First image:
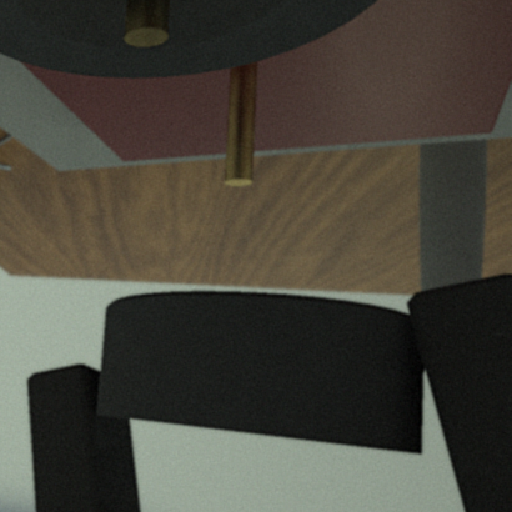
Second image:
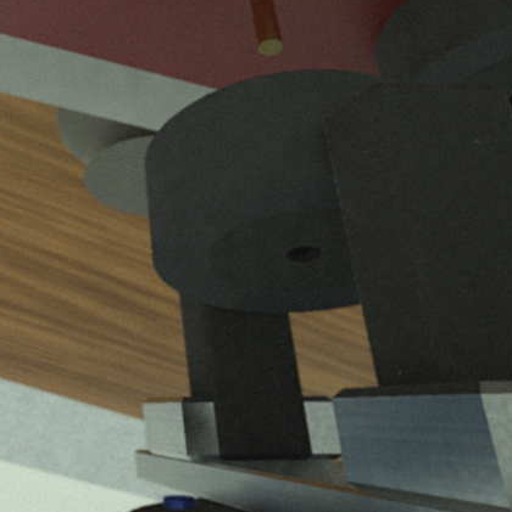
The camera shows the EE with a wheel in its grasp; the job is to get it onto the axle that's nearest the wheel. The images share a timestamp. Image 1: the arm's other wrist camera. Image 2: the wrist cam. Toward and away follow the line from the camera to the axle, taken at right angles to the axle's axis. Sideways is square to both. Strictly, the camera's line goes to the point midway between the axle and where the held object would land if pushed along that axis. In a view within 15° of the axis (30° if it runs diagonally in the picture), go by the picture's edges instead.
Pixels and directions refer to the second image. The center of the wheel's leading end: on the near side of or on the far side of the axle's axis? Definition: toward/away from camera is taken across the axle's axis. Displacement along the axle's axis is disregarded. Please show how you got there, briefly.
The second image: leading end at x=281, y=154, axle at x=270, y=47
The first image: leading end at x=252, y=315, axle at x=238, y=182
Let g be the gap along the axis, d the offset away from the second image's camera, and s the offset to the right in the second image
s ≈ -1.4 mm
In the second image it looks 17.9 mm out along the axis: 0.74 g + 0.68 d = 17.9
In the first image it looks 20.7 mm out along the axis: 0.96 g - 0.2 d - 0.18 s = 20.7
Solving: g = 21.8 mm, d = 2.6 mm
Answer: Far side
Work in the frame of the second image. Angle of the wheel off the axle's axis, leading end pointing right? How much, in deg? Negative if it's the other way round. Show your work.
Leading end at x=281, y=154
10 mm back along its center line: x=293, y=206
If it were straight, that would be at x=290, y=206
The difference has a component of 2.3 px right
At about 6.92 px/mm, that's 2.3 / 6.92 = 0.3 mm
Its back end leans asin(0.3 / 10) = 2° that way, so its leading end points left
Answer: -2
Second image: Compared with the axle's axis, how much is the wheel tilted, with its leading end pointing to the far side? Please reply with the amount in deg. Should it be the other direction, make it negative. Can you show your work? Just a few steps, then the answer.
If it were straight, the wheel would be seen about 55° from end-on
It's seen about 57° from end-on
Its back end leans 57 - 55 = 2° to the far side, so its leading end points to the near side
Answer: -2
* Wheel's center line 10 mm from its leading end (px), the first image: x=248, y=379
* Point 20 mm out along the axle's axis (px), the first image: x=232, y=304
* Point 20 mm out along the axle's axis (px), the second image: x=287, y=135
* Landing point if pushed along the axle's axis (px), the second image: x=263, y=58
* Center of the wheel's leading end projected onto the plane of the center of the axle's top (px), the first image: x=258, y=180
